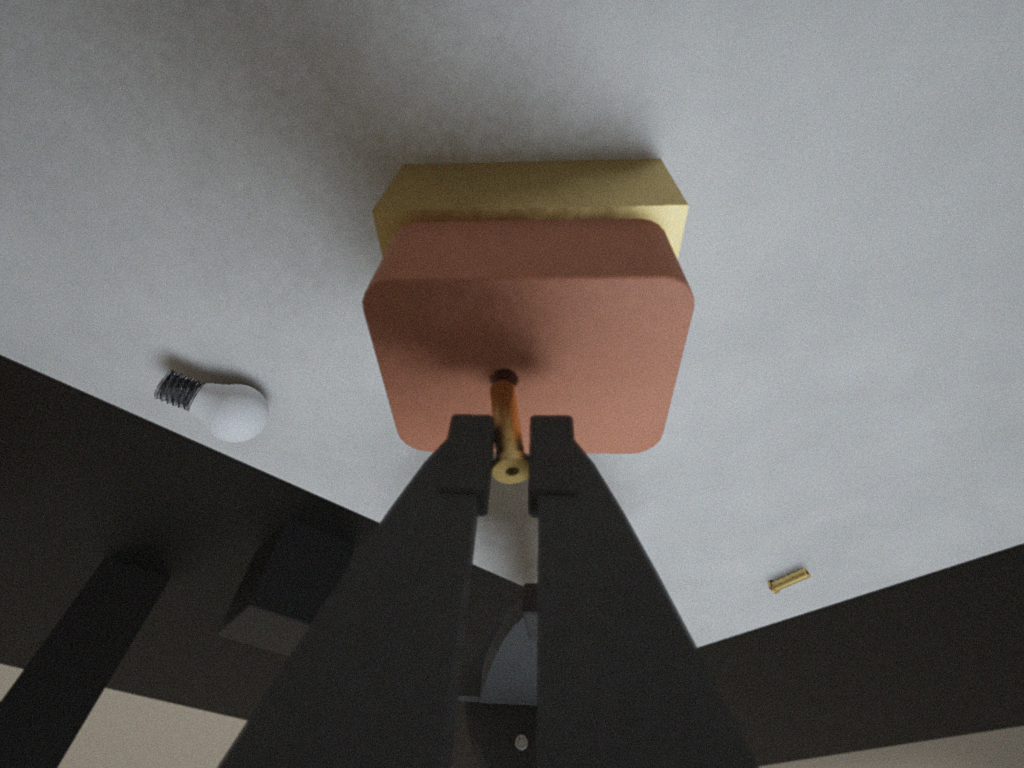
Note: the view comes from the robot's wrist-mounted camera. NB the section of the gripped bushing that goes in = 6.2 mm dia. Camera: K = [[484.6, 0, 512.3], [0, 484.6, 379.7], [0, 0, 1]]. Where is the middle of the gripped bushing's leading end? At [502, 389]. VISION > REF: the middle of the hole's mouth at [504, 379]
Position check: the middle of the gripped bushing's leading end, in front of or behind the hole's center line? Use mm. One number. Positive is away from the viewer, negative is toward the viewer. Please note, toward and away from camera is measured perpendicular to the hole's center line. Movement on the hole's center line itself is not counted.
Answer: 0.5
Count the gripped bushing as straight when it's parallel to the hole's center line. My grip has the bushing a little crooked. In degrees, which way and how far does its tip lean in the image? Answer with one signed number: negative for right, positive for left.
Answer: 8°
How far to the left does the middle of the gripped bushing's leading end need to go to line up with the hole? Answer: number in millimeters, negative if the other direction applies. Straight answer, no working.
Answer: -0.3
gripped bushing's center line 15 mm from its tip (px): [508, 435]
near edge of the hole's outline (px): [505, 369]
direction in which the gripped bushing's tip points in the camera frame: [-0.10, -0.66, 0.74]
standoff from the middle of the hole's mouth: 3.2 mm
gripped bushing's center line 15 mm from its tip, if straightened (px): [498, 435]
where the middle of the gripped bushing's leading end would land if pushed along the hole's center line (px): [503, 381]
